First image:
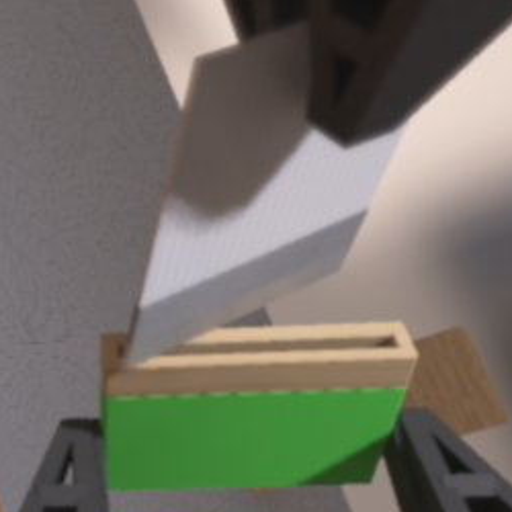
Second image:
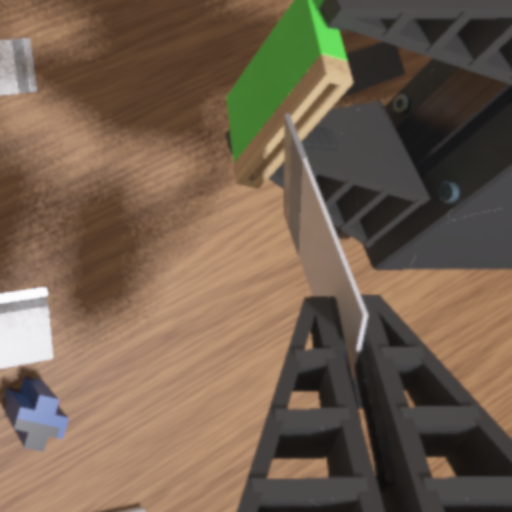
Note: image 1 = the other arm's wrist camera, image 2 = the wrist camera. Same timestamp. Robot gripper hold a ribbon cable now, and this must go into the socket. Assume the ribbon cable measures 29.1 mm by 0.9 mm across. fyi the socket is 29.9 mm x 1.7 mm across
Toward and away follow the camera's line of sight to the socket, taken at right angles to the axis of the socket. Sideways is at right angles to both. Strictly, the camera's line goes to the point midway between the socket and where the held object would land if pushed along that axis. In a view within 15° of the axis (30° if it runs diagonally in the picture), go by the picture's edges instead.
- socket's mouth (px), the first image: (254, 345)
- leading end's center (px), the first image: (235, 315)
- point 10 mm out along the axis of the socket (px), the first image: (266, 280)
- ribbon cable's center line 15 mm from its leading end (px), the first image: (271, 217)
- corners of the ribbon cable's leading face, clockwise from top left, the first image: (124, 362), (331, 267), (336, 272), (129, 368)
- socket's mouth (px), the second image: (289, 137)
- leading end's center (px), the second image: (286, 167)
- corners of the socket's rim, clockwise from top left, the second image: (329, 83), (338, 86), (254, 182), (247, 180)
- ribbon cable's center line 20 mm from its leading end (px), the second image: (319, 259)
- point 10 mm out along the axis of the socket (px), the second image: (297, 181)
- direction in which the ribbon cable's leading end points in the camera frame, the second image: [-0.11, -0.74, 0.67]
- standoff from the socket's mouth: 5 mm
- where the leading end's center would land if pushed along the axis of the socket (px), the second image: (282, 146)
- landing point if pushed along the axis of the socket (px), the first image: (230, 346)

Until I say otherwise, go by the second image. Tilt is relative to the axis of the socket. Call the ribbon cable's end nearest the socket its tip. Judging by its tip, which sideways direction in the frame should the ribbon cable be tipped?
Right

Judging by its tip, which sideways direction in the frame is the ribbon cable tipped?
Left

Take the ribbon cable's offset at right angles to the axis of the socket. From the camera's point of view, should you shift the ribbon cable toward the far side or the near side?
The near side

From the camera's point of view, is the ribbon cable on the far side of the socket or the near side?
The far side

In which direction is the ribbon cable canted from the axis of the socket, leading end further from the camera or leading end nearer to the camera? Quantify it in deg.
1 deg further

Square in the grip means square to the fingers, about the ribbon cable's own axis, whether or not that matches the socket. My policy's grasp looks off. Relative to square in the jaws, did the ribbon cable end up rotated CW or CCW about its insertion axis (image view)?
CCW

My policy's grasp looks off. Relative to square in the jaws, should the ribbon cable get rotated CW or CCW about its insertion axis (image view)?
CW

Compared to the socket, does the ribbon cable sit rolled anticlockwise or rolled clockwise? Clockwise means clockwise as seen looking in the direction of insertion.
anticlockwise

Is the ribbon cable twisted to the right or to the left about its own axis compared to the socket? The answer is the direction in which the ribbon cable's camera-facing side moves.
left

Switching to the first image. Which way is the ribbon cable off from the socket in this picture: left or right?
left

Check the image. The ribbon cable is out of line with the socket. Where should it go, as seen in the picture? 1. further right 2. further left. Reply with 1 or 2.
1

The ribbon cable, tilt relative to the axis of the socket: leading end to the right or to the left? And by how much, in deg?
7 deg left
